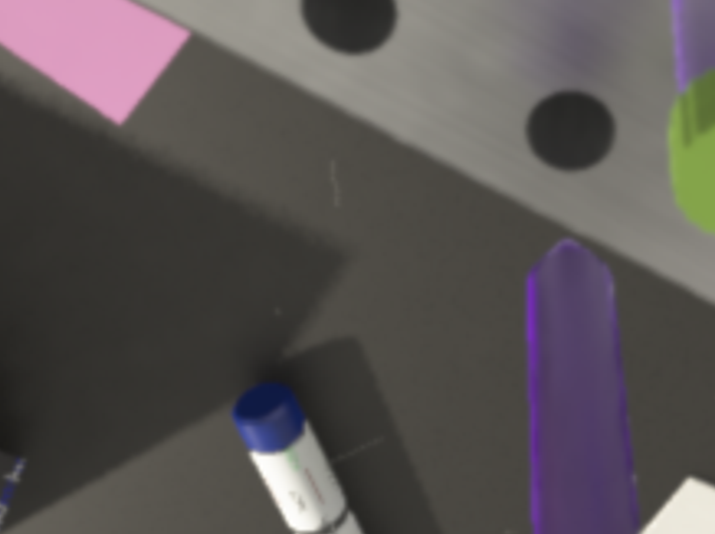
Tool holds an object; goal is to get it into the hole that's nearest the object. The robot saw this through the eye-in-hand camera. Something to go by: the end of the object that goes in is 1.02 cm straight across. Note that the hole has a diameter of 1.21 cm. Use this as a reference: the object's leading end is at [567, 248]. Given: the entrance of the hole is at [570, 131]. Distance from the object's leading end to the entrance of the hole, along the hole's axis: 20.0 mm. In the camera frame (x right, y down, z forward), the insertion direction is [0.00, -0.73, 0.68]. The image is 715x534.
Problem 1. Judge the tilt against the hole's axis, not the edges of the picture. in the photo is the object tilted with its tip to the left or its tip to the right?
left
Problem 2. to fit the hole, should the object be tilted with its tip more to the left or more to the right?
right
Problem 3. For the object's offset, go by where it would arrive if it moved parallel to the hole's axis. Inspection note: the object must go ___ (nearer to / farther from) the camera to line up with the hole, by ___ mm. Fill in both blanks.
Nearer to, 4.3 mm
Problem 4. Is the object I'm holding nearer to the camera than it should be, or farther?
It's farther than it should be.
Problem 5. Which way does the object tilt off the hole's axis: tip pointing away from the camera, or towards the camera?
Away
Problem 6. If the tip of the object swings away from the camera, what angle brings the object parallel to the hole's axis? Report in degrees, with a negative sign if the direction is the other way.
-6
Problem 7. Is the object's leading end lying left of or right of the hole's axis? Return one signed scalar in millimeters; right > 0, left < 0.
-0.1
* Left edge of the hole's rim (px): [525, 130]
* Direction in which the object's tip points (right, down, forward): [-0.05, -0.66, 0.75]
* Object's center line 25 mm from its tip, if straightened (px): [564, 378]
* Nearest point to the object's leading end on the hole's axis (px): [568, 219]
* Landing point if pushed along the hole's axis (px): [569, 160]
